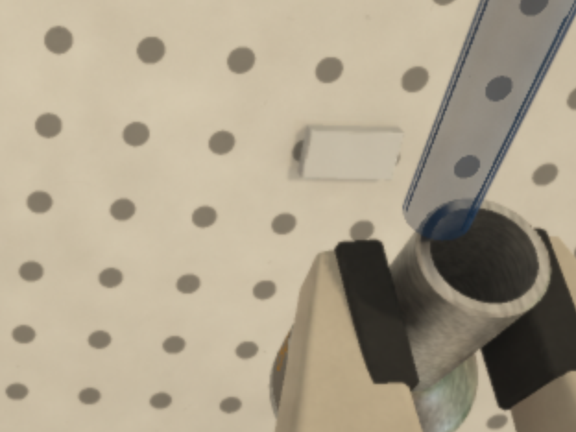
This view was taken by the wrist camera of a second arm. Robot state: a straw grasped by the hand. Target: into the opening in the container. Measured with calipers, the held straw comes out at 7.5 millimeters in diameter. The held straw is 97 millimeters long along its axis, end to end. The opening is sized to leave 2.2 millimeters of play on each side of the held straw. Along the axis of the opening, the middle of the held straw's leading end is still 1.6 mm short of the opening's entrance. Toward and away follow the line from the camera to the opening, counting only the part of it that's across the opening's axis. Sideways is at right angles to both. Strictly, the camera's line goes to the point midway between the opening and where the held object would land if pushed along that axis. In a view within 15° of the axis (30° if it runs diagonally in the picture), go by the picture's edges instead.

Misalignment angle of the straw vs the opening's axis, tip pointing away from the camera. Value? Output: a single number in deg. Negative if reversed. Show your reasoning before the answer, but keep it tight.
Tip at (436, 213)
20 mm back along its center line: (491, 88)
If it were straight, that would be at (510, 115)
The difference has a component of 14.2 px away from the camera
At about 8.54 px/mm, that's 14.2 / 8.54 = 1.7 mm
Its back end leans asin(1.7 / 20) = 5° that way, so its tip points towards the camera
=> -5

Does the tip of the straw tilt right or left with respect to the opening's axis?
right

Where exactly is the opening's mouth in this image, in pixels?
(483, 254)

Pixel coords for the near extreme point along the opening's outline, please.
(454, 289)

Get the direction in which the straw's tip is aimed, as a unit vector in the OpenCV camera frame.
[0.08, 0.61, 0.79]

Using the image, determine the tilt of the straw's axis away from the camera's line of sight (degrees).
40°

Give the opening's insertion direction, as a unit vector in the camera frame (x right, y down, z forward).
[0.03, 0.47, 0.88]

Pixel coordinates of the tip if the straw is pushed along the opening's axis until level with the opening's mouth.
(431, 219)

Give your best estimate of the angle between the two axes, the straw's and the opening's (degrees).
10°
